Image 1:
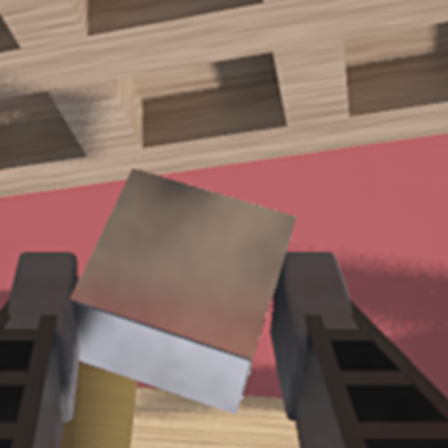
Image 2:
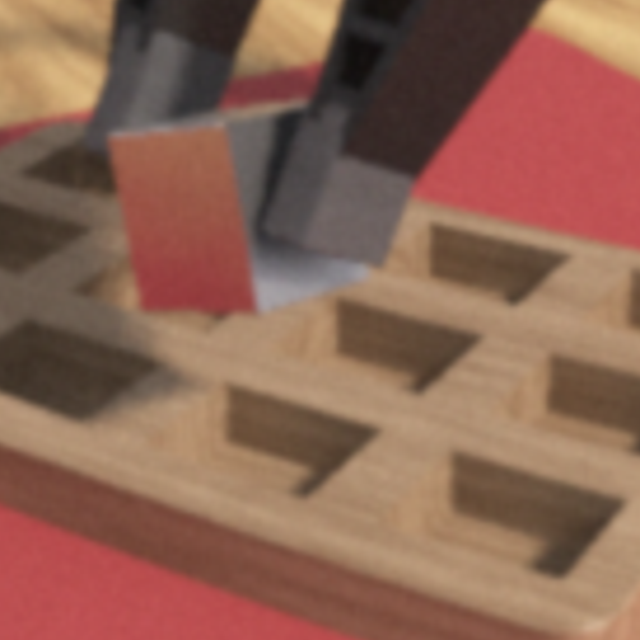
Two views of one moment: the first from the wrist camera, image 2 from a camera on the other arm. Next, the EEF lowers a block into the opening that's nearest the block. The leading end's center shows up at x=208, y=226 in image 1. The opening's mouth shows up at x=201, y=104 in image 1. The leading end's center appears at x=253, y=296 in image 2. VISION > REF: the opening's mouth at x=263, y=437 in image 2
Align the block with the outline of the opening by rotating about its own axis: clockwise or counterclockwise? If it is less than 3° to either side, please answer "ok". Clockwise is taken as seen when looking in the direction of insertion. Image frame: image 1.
counterclockwise
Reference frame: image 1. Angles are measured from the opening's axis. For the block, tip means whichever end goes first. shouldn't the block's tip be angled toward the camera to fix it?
yes
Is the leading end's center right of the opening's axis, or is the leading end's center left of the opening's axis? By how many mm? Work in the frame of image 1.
right, 0.4 mm
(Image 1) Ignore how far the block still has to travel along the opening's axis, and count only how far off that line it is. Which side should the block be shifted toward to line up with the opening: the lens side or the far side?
the lens side
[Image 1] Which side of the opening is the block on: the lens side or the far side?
the far side
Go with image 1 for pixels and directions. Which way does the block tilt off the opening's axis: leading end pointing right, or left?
right
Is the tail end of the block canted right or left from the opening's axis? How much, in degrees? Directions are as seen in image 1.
left, 19°
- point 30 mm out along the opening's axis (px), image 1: x=207, y=242
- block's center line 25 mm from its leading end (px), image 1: x=162, y=346
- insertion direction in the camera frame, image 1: [0.00, -0.88, 0.47]
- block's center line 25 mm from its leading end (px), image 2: x=224, y=134
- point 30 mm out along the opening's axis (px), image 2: x=258, y=268
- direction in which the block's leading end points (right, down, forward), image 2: [0.18, 0.98, -0.03]
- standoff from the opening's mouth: 26.0 mm
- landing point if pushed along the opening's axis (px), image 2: x=258, y=442
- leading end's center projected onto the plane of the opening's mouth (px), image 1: x=203, y=109
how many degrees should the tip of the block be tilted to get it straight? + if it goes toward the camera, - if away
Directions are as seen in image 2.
-19°
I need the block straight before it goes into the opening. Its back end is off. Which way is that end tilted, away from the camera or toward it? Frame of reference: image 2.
Away from the camera.
